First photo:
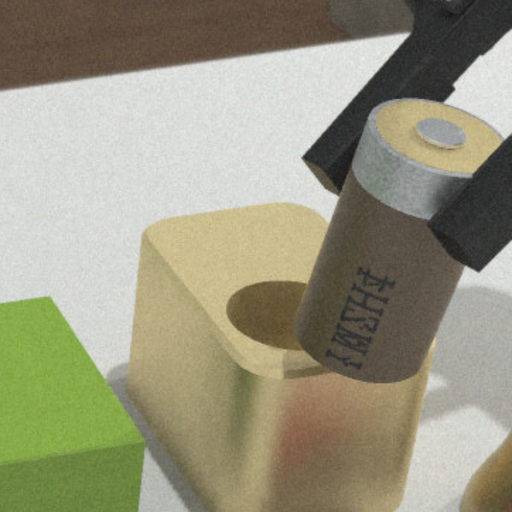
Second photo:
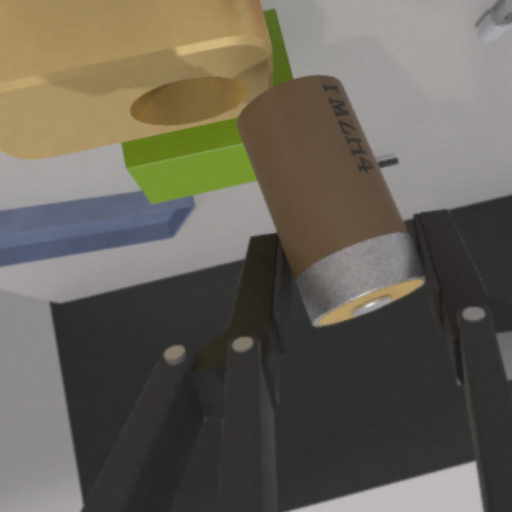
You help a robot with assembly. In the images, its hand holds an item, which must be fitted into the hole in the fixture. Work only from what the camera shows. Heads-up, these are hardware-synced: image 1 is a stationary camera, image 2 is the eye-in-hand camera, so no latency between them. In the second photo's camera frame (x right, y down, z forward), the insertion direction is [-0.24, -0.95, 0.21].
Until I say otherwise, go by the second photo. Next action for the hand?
Tilt the item's rear end 7° to the left and 6° away from the viewer, pivoting on its leading end. Shift the item 0.0281 m to the left and 0.0020 m away from the viewer. Then slide it straight in.

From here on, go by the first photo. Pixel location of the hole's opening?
(291, 314)

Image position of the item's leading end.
(358, 341)

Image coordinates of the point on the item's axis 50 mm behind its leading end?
(424, 175)

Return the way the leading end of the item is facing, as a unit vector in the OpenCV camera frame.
[-0.13, 0.76, 0.63]

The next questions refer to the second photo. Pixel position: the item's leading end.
(290, 107)

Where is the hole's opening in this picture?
(189, 102)

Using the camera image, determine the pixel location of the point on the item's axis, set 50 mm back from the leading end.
(355, 264)

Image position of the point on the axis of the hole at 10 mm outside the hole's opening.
(196, 134)

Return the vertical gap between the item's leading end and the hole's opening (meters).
0.0089 m

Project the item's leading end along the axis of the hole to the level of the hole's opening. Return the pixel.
(283, 79)

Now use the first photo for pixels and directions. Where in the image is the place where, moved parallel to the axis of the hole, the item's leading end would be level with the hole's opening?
(352, 370)

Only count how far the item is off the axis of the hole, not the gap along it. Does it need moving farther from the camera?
Yes.

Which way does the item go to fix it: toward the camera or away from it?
Away from the camera, 22.1 mm.
